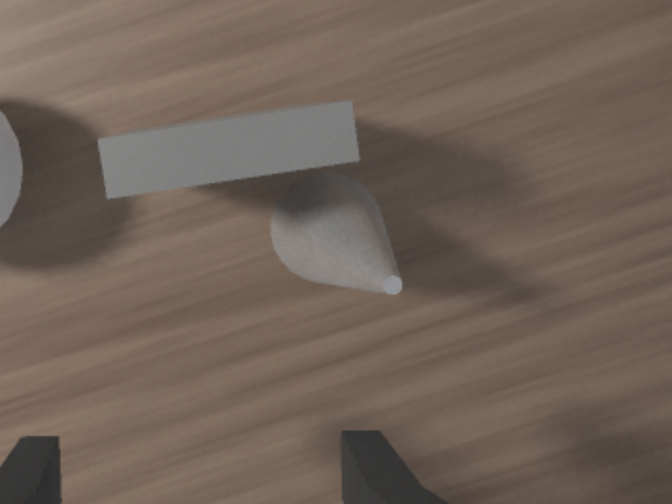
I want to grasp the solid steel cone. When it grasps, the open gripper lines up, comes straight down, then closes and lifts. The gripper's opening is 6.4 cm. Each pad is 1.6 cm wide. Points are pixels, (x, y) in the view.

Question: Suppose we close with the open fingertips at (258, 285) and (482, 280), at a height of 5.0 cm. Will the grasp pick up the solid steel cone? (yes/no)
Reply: yes
